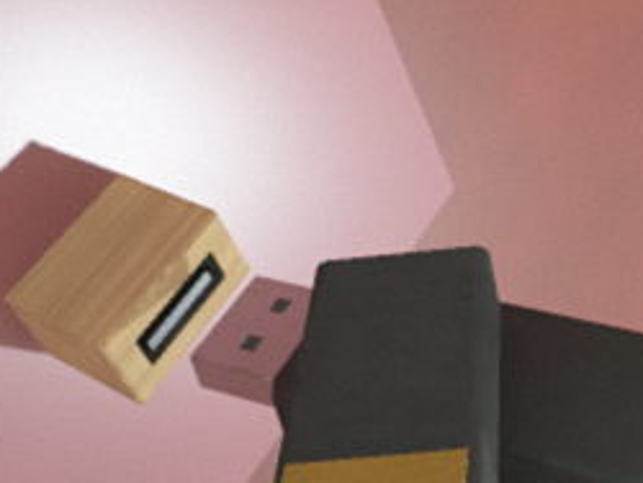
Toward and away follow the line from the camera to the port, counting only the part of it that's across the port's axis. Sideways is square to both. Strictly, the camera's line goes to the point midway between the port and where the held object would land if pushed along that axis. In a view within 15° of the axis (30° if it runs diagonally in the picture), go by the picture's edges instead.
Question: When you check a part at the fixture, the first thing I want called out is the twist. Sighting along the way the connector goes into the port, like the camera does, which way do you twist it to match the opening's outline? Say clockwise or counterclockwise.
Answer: counterclockwise
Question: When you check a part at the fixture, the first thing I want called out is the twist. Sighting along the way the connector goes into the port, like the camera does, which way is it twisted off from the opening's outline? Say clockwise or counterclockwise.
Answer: clockwise
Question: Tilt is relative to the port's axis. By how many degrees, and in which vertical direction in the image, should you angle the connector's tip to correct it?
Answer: 8° up
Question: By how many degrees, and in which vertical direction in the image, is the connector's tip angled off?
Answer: 8° down
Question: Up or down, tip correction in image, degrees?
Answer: Up 8°
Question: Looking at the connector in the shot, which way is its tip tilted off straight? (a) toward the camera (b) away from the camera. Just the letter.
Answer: a
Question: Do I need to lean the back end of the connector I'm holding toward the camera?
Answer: Yes.
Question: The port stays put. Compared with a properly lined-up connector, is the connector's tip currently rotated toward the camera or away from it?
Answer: The tip is rotated 3° toward the camera.
